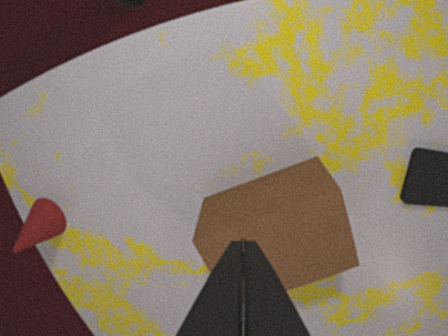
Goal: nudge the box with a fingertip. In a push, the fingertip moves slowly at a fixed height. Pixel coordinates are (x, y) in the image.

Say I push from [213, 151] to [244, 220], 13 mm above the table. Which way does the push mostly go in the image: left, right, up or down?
down

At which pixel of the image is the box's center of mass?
[276, 230]

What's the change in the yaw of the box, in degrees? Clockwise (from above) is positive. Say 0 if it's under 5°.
-28
